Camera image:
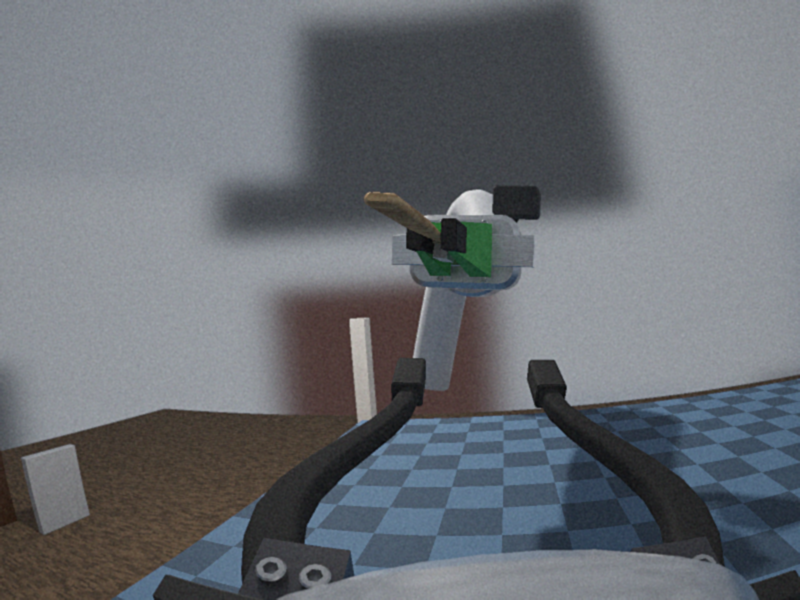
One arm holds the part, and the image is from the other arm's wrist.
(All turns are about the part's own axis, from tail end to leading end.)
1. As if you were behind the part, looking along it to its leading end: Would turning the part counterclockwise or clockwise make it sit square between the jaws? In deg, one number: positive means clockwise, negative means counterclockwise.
5.6
